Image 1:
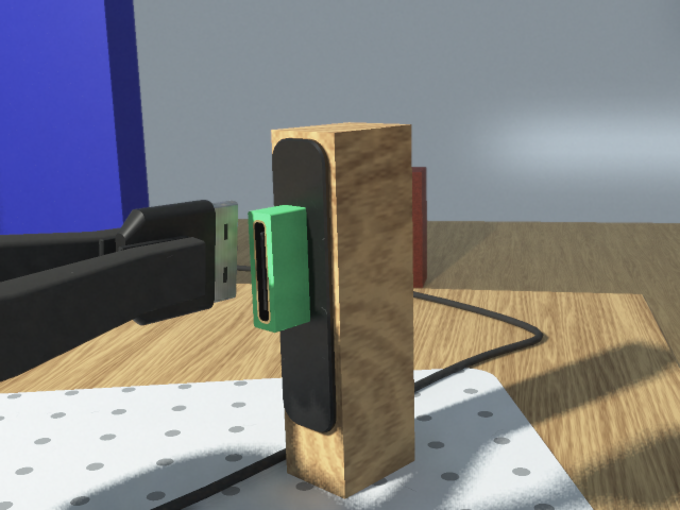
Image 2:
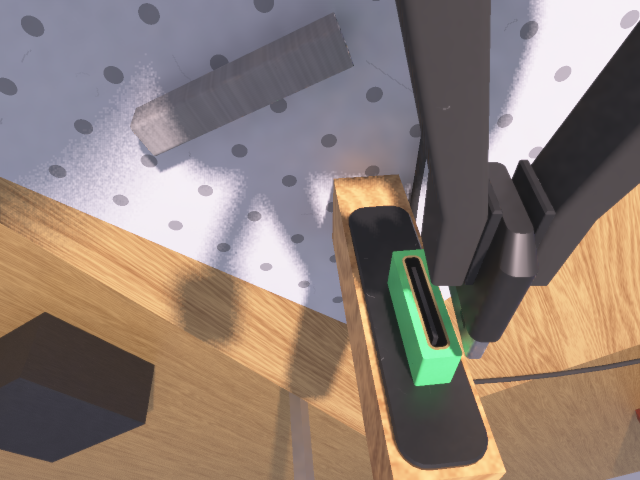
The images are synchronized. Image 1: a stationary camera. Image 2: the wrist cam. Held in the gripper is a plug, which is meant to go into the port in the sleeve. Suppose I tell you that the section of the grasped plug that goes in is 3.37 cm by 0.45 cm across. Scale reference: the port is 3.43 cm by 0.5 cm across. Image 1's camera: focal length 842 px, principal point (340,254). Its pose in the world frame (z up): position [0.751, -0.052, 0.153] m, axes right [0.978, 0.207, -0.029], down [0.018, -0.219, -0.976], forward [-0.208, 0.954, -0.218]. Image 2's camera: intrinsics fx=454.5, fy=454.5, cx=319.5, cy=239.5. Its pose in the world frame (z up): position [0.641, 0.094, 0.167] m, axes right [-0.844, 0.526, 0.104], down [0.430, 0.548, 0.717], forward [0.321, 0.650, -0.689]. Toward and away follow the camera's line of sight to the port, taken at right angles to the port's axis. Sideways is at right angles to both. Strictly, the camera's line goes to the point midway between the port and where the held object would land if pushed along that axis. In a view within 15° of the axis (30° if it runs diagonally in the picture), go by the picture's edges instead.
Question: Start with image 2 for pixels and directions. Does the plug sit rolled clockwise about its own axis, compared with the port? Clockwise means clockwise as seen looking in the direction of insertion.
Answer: yes
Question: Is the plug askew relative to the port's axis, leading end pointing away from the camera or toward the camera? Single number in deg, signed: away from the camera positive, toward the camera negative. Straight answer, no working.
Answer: 1
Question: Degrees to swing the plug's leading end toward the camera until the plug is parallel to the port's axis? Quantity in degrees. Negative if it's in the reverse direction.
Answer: 1
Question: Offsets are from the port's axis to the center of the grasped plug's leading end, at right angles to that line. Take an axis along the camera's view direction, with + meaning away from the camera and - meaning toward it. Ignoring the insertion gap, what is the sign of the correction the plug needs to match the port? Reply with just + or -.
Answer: +
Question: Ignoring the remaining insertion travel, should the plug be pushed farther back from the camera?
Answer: Yes.
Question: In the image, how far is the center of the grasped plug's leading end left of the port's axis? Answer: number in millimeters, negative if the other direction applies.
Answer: -10.6
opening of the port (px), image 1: (261,272)
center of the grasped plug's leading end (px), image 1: (233,249)
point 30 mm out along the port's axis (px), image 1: (189,290)
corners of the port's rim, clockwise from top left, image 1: (254,221), (264,223), (269,322), (259,319)
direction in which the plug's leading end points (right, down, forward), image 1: [0.70, -0.16, 0.70]
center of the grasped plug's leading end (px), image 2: (460,306)
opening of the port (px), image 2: (424,298)
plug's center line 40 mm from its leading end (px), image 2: (502,205)
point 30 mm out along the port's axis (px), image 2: (443,230)
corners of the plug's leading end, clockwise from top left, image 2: (442,262), (456,262), (482,359), (465,359)
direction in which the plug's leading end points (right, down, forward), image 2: [-0.01, 0.68, 0.73]
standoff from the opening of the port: 5.4 mm
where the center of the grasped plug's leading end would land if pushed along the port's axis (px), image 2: (456,317)
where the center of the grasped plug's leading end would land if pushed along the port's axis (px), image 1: (245,246)
